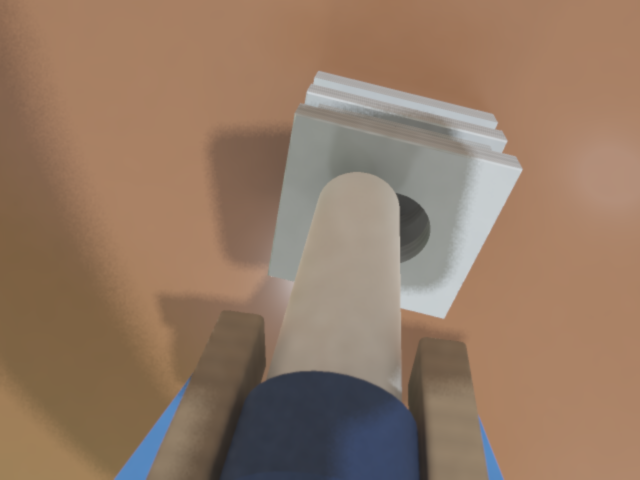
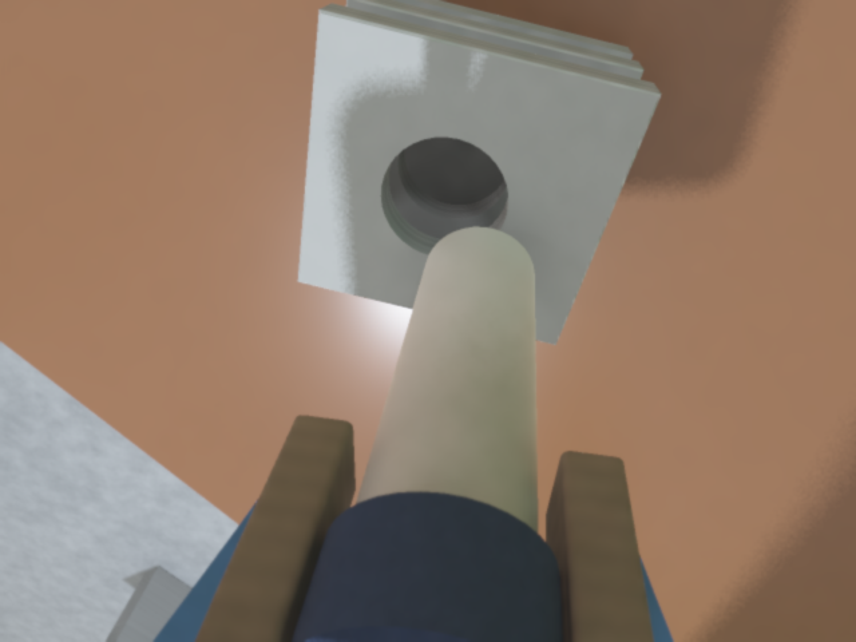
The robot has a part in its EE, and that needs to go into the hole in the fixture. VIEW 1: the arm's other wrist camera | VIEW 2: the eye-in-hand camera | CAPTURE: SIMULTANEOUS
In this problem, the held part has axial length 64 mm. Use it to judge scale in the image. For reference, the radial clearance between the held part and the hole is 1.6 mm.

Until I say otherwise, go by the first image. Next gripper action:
Shift the part 6.7 mm right and 9.6 mm farther from the camera. Then slide it straight in.
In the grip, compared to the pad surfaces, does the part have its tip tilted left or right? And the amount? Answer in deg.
0°
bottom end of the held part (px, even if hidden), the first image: [358, 206]
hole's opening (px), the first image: [385, 230]
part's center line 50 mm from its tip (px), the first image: [330, 408]
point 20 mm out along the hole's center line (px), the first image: [384, 284]
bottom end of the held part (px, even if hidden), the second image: [479, 273]
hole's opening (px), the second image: [443, 201]
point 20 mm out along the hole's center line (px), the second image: [426, 260]
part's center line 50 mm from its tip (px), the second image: [442, 542]
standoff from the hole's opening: 6.1 mm
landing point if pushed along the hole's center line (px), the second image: [481, 255]
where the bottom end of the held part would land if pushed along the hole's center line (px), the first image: [360, 193]
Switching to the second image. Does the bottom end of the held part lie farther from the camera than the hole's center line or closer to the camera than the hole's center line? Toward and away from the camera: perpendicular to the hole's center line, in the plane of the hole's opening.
farther
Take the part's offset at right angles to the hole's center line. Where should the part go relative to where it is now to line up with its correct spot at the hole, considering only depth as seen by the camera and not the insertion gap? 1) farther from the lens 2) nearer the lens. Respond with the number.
2
